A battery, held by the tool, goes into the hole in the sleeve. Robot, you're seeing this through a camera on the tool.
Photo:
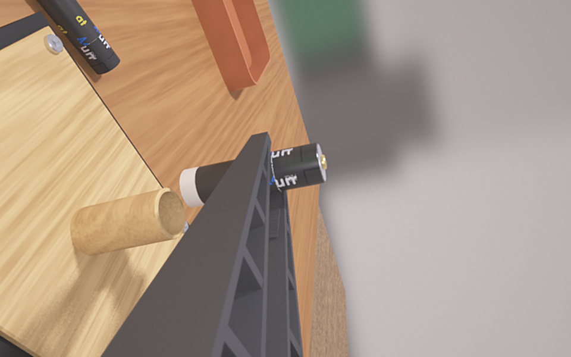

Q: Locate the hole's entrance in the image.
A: (171, 213)
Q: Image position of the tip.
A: (188, 188)
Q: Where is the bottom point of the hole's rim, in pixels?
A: (176, 234)
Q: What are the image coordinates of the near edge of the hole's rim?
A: (159, 216)
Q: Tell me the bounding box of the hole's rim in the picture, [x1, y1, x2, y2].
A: [158, 191, 184, 235]
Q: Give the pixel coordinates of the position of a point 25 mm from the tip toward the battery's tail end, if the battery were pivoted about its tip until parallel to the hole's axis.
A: (251, 174)
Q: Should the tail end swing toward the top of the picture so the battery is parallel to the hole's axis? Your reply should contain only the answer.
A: Yes
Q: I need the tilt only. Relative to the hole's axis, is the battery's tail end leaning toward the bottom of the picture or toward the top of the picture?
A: Down
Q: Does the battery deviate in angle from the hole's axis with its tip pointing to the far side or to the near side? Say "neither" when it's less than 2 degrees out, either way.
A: neither
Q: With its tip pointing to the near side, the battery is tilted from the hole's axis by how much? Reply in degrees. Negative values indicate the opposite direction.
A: +1
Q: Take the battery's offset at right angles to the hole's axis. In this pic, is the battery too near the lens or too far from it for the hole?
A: Too far
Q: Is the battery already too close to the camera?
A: No
